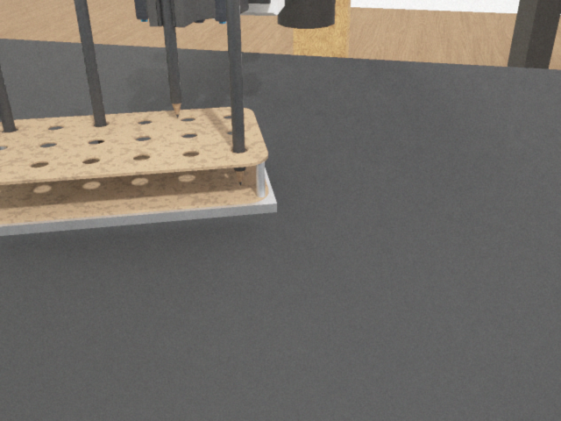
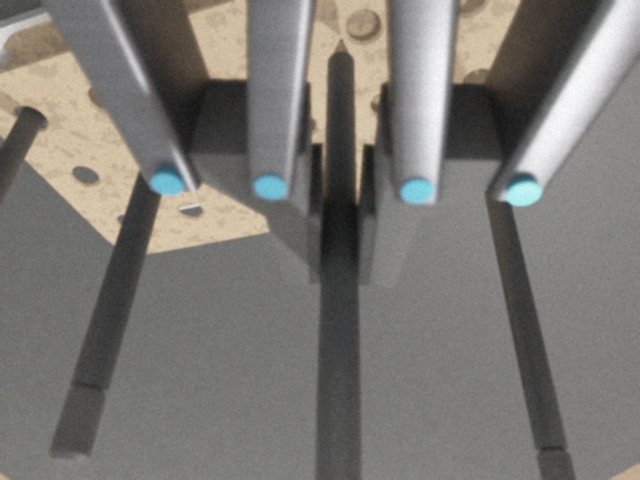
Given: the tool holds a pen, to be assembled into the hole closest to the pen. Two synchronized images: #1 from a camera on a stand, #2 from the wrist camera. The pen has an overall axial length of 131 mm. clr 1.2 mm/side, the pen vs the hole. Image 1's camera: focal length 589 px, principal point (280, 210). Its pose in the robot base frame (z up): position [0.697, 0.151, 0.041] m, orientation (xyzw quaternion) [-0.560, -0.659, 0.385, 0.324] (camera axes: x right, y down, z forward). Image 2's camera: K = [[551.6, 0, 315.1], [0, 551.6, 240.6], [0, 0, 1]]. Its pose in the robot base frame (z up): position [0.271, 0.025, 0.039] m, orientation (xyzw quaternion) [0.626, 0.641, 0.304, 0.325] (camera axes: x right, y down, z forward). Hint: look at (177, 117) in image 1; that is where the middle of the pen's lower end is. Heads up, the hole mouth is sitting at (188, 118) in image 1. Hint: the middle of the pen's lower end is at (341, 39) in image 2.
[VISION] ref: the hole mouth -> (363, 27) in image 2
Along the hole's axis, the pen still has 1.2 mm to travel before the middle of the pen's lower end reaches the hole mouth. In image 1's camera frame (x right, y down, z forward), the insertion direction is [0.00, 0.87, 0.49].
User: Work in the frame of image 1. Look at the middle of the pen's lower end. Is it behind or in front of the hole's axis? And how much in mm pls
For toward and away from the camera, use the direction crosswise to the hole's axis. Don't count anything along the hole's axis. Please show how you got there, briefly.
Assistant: Image 1: leading end at (177, 117), hole at (188, 118)
Image 2: leading end at (341, 39), hole at (363, 27)
Let g be the gap along the axis, d the offset away from image 1's camera, and s the offset to the right in image 1
s ≈ -6.4 mm
In image 1 it looks 0.8 mm out along the axis: 0.94 g + 0.35 d = 0.8
In image 2 it looks 2.7 mm out along the axis: 0.52 g - 0.83 d - 0.2 s = 2.7
Solving: g = 1.2 mm, d = -1.0 mm
So: In front, 1.0 mm
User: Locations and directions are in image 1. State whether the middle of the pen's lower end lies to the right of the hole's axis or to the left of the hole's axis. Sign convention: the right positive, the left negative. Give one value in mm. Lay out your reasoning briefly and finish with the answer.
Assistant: Leading end at (177, 117), hole at (188, 118)
Gap along the axis ≈ 1.2 mm
Pushed straight in, it lands at (177, 119)
Its miss has a component of 10.1 px to the left
Scale that way ≈ 1.57 px/mm
Offset = 10.1 / 1.57 = 6.4 mm
So: -6.4
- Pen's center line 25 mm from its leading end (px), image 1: (174, 79)
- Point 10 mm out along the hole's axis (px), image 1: (186, 103)
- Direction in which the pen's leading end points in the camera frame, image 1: [0.00, 0.87, 0.50]
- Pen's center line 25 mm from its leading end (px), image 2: (340, 99)
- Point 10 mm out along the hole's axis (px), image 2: (364, 49)
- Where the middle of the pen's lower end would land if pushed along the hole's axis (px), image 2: (341, 36)
